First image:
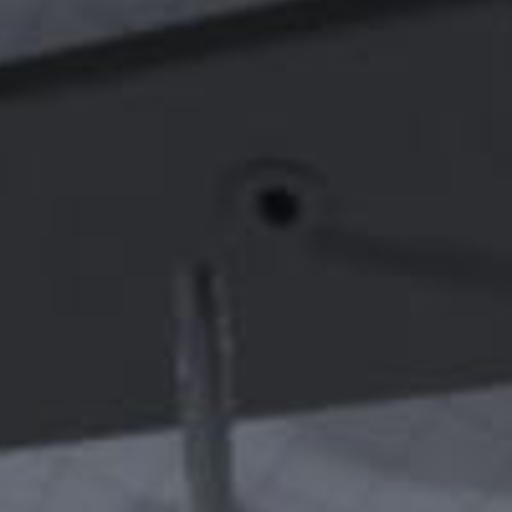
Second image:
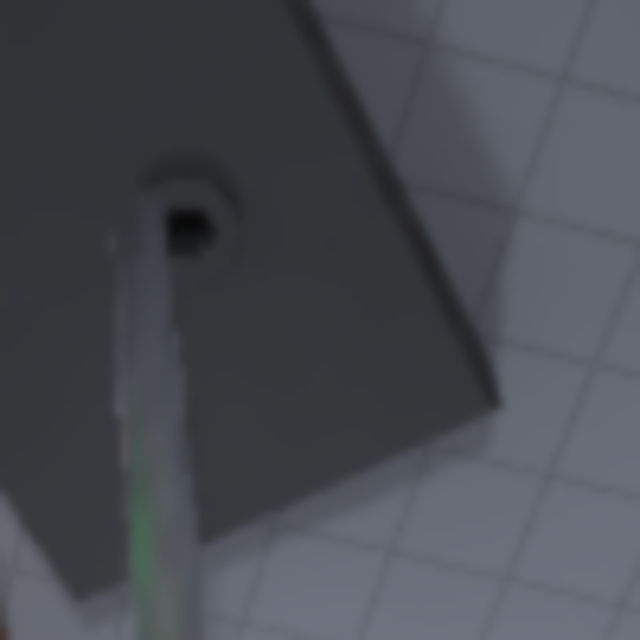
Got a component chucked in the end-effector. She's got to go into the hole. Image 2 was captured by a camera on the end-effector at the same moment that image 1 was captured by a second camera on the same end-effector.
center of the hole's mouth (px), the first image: (278, 208)
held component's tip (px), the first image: (198, 282)
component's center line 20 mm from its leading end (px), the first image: (206, 395)
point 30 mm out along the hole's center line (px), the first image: (233, 383)
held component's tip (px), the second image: (136, 211)
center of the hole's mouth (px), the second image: (187, 233)
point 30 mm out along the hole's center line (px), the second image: (173, 378)
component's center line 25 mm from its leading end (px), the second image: (150, 392)
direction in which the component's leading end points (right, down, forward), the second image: [-0.04, -0.76, 0.65]
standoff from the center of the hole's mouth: 11 mm
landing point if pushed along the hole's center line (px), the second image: (143, 165)
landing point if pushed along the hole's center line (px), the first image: (216, 222)

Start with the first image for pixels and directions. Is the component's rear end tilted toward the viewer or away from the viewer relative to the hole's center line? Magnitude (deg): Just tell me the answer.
6 degrees toward

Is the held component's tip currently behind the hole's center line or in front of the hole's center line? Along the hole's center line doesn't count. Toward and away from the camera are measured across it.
behind

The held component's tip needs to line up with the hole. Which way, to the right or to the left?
right

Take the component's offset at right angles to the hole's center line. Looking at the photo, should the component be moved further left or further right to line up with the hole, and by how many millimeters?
Further right, 6 mm
